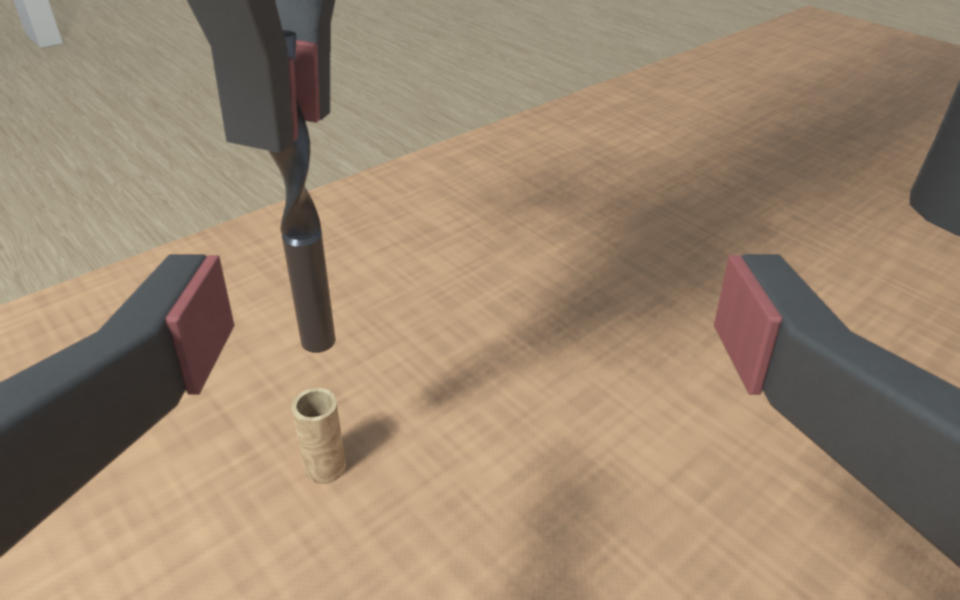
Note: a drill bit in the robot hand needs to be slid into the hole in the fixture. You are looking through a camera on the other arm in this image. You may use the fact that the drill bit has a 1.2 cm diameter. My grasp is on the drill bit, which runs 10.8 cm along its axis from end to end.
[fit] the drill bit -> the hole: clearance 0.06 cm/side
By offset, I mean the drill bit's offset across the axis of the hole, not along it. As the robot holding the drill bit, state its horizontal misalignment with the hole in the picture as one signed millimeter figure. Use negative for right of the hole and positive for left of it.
-5.1 mm

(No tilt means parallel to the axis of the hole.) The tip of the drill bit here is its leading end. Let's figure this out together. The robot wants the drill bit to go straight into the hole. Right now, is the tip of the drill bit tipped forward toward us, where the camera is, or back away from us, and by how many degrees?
Back away from us, 4 degrees.

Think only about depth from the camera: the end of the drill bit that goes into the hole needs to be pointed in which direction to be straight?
Toward the camera
